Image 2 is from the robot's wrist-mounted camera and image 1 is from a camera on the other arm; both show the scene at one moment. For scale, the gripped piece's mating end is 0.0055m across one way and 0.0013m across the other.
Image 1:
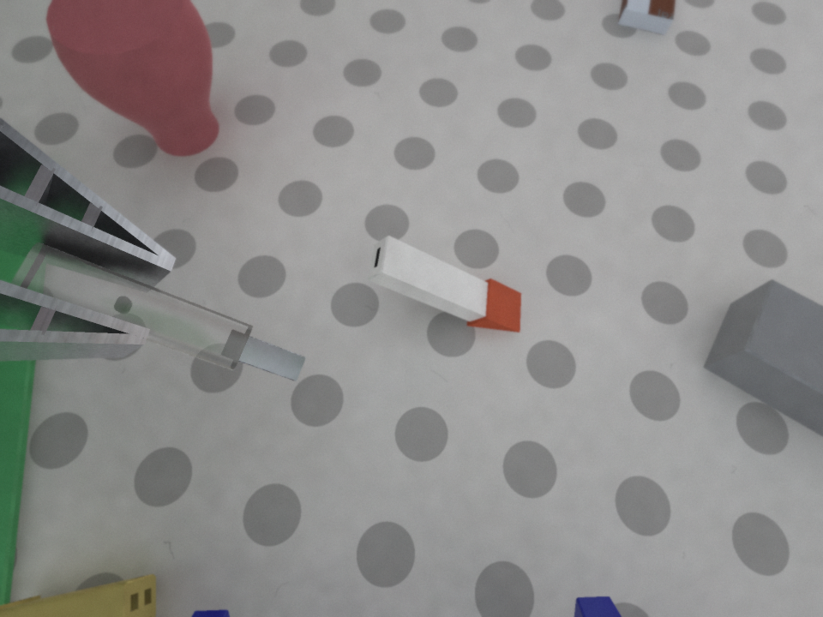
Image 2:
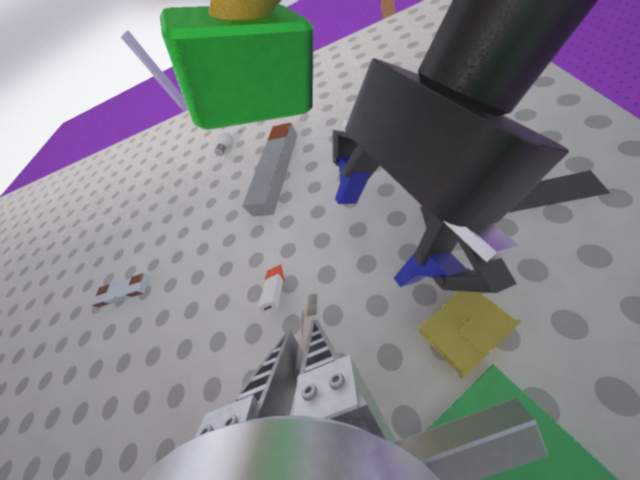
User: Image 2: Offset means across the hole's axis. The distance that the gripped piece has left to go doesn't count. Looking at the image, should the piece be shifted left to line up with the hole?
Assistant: Yes

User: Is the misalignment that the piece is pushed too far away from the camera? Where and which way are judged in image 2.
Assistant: No

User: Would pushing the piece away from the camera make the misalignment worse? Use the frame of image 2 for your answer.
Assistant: No

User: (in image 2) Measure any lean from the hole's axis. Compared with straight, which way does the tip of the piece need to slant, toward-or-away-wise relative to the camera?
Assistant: Away from the camera

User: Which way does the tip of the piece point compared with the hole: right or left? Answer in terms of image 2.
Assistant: Right

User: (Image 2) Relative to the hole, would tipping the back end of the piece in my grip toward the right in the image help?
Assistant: Yes

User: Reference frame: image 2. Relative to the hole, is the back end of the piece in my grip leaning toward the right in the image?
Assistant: No
